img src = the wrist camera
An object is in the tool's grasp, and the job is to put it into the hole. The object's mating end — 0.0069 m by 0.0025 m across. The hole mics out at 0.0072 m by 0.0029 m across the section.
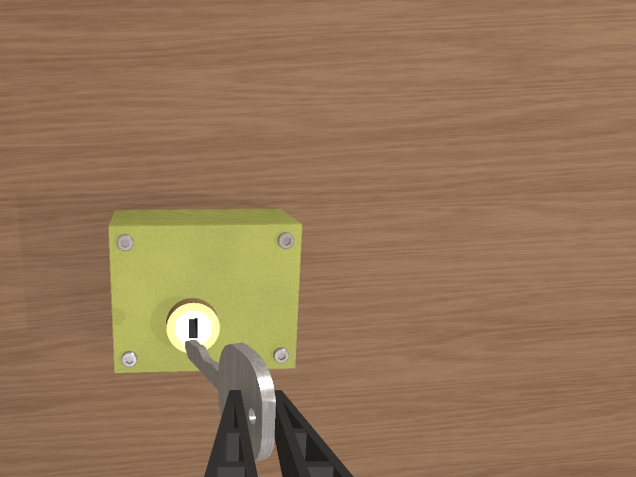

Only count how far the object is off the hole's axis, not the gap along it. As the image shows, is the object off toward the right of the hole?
No

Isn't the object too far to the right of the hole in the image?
No

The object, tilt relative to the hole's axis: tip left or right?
left

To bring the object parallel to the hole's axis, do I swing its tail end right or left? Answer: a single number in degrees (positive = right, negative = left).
-15.5

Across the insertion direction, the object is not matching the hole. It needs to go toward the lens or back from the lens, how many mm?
Back from the lens, 1.1 mm.

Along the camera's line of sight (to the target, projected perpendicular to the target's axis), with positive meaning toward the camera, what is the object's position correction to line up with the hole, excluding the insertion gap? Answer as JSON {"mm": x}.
{"mm": -1.1}

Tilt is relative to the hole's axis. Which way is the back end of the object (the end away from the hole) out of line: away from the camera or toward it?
Away from the camera

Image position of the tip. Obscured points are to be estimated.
x=188, y=344

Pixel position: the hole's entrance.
x=193, y=328

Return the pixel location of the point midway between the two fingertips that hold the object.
x=255, y=401

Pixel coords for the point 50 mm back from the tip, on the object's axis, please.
x=254, y=410

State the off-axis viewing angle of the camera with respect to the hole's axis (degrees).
18.8 degrees

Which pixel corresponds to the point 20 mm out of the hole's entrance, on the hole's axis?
x=197, y=348

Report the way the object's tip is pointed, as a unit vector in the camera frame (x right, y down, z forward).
[-0.34, -0.28, 0.90]

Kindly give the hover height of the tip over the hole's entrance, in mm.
17.7 mm

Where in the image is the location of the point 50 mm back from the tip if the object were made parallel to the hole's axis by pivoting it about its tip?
x=199, y=414

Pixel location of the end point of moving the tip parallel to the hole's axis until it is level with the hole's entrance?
x=186, y=326
